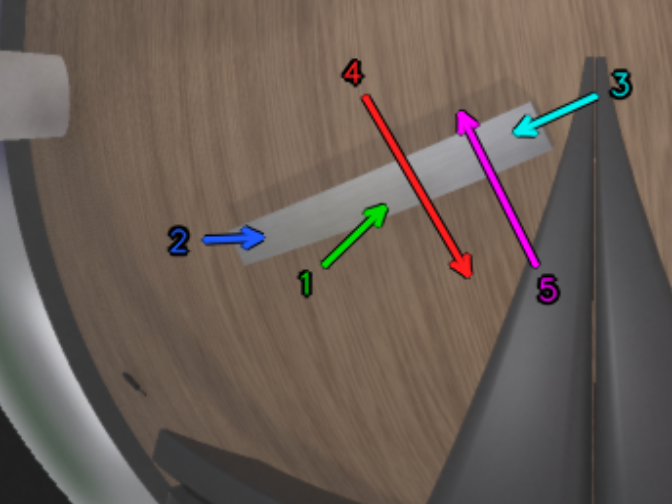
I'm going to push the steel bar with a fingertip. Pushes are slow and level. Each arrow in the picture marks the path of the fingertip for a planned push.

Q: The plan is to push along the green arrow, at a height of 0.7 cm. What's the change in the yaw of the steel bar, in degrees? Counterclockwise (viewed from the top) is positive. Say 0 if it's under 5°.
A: 0
